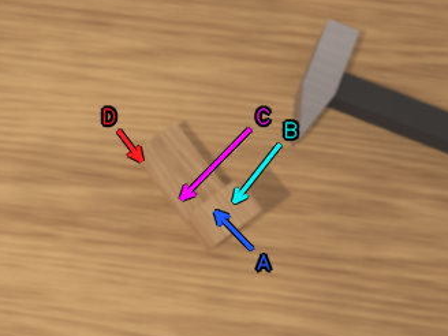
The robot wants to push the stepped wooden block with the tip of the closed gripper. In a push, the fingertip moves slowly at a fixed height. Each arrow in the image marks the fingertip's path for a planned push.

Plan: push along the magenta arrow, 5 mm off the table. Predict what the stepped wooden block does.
It slides, and turns counterclockwise by about 40° (seen from above).
